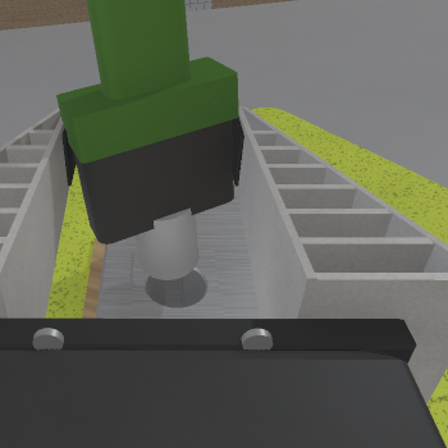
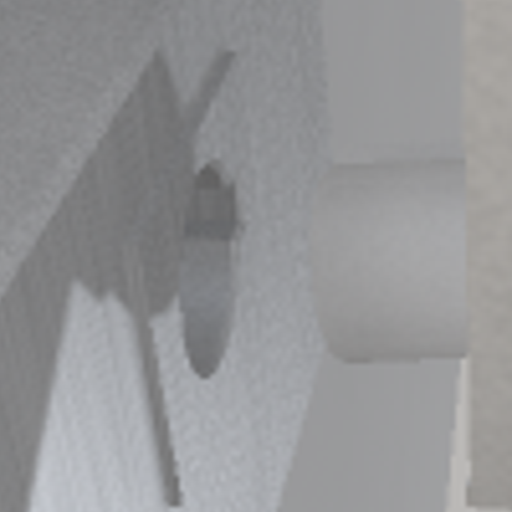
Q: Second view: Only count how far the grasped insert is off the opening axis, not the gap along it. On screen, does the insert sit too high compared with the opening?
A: Yes
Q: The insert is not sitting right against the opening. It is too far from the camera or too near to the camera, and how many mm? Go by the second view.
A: Too near to the camera, by 3.2 mm.
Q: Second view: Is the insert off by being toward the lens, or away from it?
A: Toward the lens, 3.2 mm.
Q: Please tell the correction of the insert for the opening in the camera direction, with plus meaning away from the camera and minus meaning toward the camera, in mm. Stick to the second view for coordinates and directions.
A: +3.2 mm
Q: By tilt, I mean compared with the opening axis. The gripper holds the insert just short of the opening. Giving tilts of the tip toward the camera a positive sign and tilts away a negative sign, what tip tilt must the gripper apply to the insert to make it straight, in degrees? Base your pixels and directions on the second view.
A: +4°
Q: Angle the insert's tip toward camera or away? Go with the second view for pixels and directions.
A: toward
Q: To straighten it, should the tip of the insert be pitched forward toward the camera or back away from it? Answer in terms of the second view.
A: The tip should be pitched forward toward the camera.
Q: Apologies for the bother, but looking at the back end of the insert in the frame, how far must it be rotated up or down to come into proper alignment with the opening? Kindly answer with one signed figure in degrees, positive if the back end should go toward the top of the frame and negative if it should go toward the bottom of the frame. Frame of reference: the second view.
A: -5°
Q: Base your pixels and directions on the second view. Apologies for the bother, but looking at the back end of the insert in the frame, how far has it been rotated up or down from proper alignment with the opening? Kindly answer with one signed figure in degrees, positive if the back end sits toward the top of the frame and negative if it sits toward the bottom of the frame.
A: +5°
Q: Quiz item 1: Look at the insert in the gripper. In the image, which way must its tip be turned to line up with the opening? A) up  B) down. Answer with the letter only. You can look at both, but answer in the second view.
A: A
